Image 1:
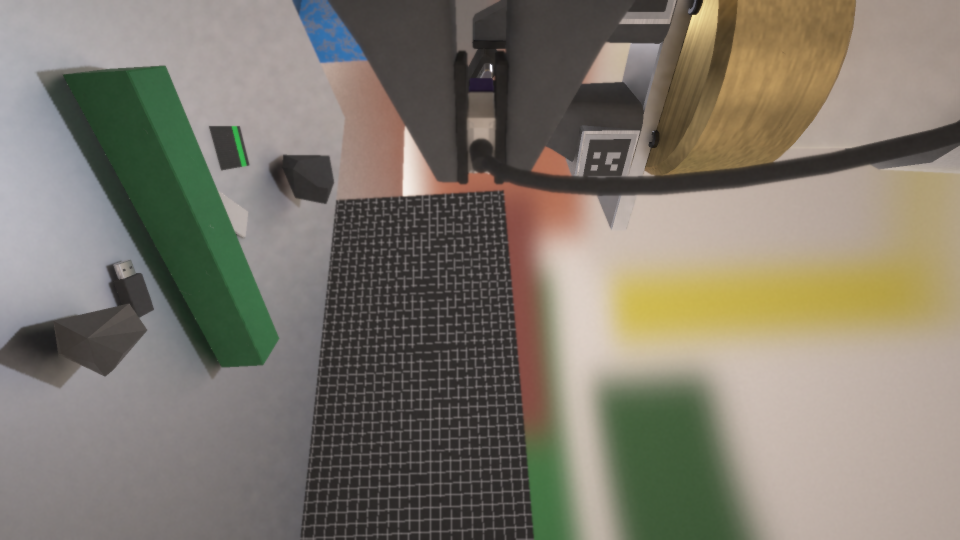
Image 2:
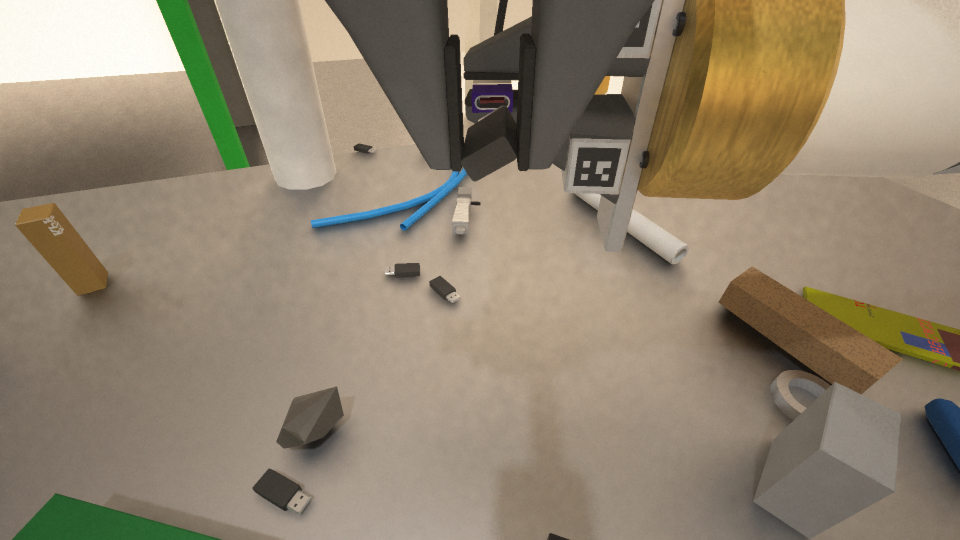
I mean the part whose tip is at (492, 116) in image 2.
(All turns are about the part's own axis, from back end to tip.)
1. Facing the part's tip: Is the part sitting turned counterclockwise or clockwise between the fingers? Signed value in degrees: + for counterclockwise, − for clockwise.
-31
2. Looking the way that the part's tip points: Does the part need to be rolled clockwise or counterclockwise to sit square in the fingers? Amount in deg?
31 degrees clockwise
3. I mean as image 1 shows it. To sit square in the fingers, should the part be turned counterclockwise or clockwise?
Counterclockwise
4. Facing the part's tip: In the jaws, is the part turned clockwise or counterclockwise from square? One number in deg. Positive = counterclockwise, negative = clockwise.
-31
